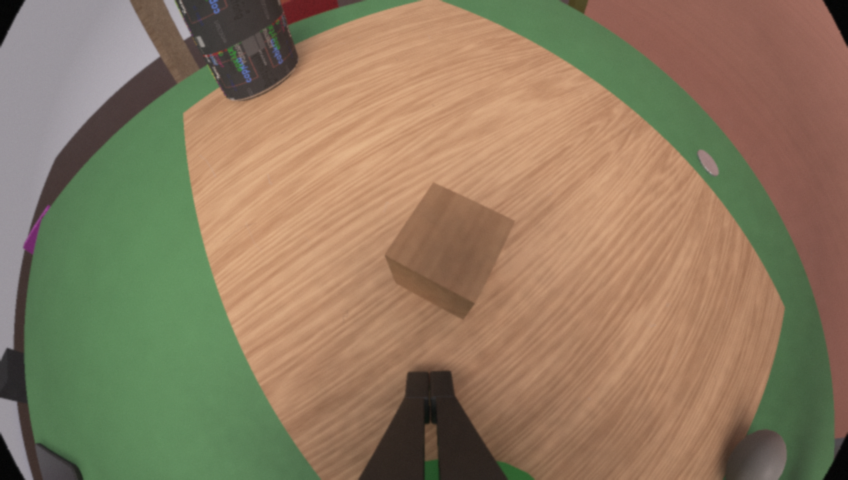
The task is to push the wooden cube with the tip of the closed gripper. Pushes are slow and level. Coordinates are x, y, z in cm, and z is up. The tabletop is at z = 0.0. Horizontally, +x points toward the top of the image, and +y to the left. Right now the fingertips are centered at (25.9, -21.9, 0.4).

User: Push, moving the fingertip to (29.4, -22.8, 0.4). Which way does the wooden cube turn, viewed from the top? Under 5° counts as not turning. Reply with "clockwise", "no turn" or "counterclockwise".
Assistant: counterclockwise

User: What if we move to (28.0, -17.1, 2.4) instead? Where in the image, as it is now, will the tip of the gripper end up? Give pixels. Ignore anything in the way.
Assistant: (279, 311)

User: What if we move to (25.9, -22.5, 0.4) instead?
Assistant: (447, 383)
